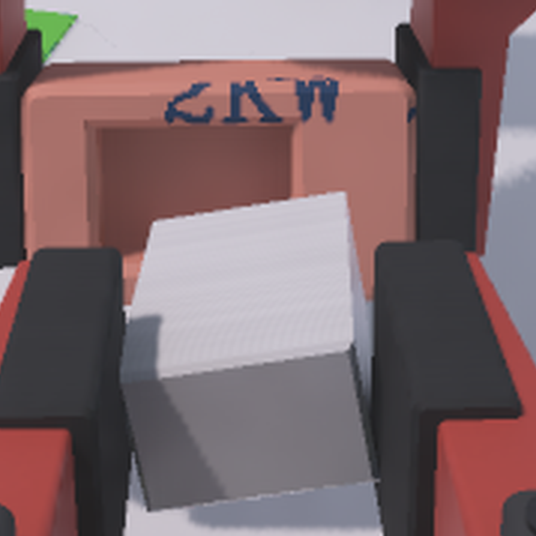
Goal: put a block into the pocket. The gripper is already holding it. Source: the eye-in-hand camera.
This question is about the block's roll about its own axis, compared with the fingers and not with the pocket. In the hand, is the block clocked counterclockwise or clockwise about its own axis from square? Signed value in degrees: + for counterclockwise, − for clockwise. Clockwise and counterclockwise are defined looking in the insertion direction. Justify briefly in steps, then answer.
Across its tip, its midline runs from (173, 276) to (350, 248)
Square in the fingers, that would run from (171, 261) to (351, 263)
So it's rolled about 10° counterclockwise
Final answer: 10

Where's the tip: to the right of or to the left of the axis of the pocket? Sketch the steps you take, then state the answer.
Tip at (260, 262), pocket at (195, 197)
Gap along the axis ≈ 21.9 mm
Pushed straight in, it lands at (256, 203)
Its miss has a component of 61.5 px right
Scale that way ≈ 8.24 px/mm
Offset = 61.5 / 8.24 = 7.5 mm
Final answer: Right

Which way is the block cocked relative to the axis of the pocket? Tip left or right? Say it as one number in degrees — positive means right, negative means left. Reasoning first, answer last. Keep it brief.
Tip at (260, 262)
30 mm back along its center line: (248, 426)
If it were straight, that would be at (269, 381)
The difference has a component of 20.8 px left
At about 11.97 px/mm, that's 20.8 / 11.97 = 1.7 mm
Its back end leans asin(1.7 / 30) = 3° that way, so its tip points right
Final answer: 3

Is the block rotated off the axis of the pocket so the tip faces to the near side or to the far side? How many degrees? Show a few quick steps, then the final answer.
Tip at (260, 262)
30 mm back along its center line: (248, 426)
If it were straight, that would be at (269, 381)
The difference has a component of 46.9 px to the far side
At about 11.28 px/mm, that's 46.9 / 11.28 = 4.2 mm
Its back end leans asin(4.2 / 30) = 8° that way, so its tip points to the near side
Final answer: 8° to the near side

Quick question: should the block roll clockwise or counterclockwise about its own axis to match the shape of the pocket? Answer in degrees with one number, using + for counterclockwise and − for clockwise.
-10

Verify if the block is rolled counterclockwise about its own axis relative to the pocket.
Yes

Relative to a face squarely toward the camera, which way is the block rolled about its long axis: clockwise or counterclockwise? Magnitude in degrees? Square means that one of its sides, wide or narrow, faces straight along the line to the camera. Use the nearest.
15° counterclockwise

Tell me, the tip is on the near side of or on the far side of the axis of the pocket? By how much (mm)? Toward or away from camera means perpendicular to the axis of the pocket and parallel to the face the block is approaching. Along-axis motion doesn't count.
0.7 mm to the far side
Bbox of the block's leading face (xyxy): [160, 194, 359, 327]
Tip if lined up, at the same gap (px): (190, 256)
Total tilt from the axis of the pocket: 9°
